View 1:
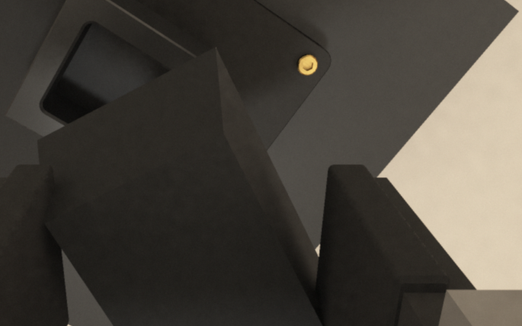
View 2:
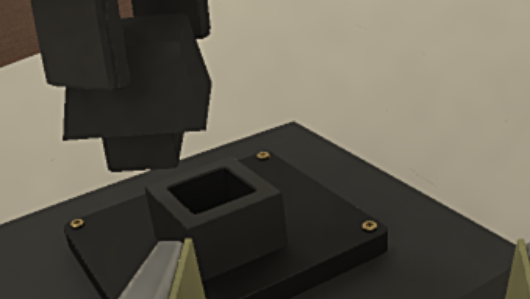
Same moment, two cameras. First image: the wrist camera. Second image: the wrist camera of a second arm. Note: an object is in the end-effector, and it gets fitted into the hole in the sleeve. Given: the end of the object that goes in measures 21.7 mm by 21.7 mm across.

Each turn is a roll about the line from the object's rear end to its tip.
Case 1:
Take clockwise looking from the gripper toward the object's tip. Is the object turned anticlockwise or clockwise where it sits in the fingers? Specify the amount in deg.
anticlockwise, 27°
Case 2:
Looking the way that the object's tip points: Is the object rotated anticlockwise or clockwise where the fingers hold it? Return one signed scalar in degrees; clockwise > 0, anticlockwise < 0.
-27
